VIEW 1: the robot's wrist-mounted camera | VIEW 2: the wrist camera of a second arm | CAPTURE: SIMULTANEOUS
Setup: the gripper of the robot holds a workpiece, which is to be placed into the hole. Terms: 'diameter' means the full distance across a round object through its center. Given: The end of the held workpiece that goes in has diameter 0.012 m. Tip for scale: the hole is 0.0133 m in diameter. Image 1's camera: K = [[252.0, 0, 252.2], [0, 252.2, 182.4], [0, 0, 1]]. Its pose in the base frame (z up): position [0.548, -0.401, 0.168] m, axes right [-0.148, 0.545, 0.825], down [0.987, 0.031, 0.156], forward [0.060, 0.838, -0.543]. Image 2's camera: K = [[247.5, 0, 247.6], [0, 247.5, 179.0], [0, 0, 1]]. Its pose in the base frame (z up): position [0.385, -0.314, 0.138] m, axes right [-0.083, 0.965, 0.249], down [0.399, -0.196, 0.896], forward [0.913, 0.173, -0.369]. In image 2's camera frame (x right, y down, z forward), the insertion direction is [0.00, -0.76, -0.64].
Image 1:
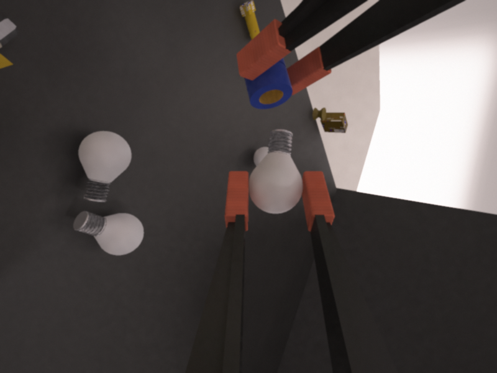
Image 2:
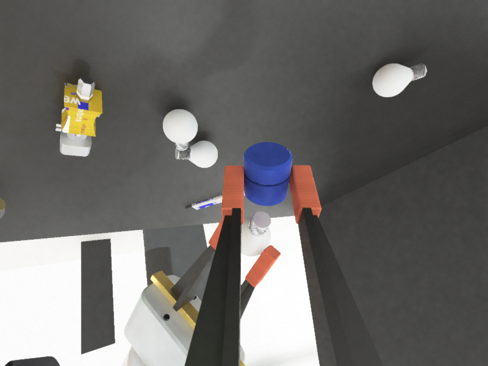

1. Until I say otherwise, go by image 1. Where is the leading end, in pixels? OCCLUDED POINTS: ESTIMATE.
(281, 133)
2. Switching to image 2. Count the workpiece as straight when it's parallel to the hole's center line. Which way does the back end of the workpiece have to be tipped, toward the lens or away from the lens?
Toward the lens
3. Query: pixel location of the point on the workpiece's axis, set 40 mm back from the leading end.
(247, 242)
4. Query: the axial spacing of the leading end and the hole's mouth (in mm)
22.3 mm
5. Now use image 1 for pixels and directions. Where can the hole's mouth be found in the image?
(271, 97)
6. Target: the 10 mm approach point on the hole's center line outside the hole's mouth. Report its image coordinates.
(275, 113)
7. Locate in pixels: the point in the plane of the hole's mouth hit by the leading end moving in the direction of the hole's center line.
(271, 95)
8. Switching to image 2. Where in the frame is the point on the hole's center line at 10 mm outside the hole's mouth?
(264, 203)
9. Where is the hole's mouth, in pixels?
(265, 190)
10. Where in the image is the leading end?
(262, 219)
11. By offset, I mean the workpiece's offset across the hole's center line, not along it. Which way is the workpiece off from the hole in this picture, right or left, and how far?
Left, 1.0 mm
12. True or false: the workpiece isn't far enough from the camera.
True
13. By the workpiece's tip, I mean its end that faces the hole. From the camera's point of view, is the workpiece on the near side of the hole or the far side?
The near side.
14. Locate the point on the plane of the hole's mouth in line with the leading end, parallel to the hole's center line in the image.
(263, 192)
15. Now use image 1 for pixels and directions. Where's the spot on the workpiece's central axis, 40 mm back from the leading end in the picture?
(272, 211)
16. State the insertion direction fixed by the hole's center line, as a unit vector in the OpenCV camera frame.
[-0.21, -0.95, 0.22]
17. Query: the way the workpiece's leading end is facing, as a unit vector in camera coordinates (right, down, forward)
[0.13, -0.98, 0.16]
